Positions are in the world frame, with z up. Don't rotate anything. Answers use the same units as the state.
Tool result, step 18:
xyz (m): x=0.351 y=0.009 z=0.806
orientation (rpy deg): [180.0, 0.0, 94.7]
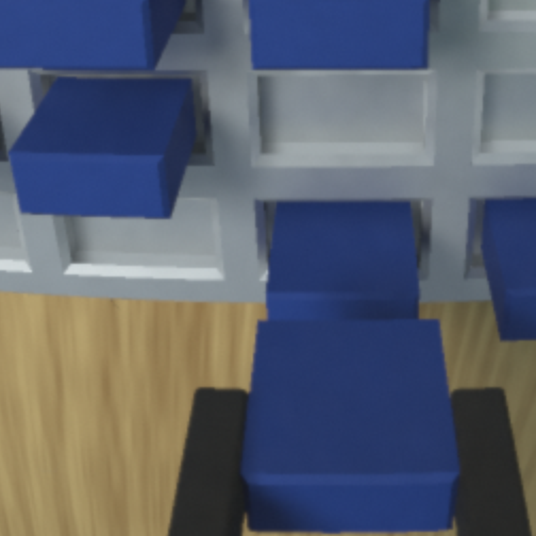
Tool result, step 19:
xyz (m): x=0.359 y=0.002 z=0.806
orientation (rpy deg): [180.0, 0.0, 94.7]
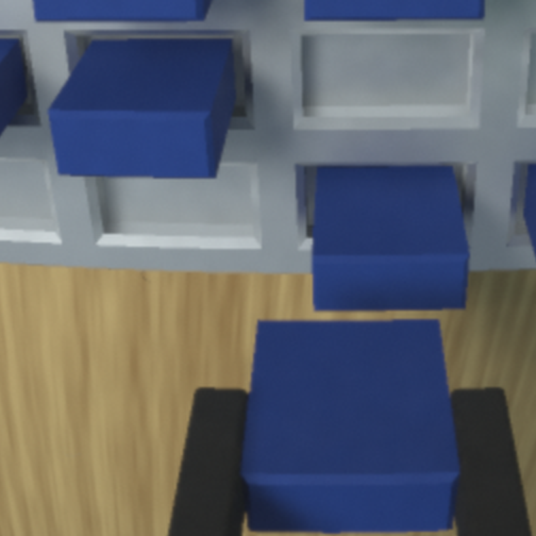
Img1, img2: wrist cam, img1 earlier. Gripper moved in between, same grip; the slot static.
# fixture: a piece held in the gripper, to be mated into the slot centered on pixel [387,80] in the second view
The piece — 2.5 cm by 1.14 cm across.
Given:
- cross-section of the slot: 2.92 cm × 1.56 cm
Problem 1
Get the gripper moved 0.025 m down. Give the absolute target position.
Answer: x=0.359 y=0.002 z=0.781
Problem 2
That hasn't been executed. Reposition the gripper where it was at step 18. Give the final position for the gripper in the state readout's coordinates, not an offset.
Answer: x=0.351 y=0.009 z=0.806
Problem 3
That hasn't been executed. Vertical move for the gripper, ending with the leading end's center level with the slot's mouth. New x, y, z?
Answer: x=0.359 y=0.002 z=0.764
